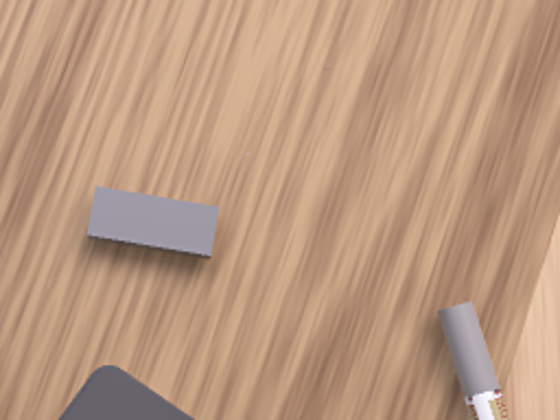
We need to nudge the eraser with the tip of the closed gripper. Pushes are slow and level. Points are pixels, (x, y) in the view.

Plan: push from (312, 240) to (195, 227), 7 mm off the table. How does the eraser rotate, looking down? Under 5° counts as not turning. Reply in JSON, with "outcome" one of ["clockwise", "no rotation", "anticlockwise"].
{"outcome": "no rotation"}
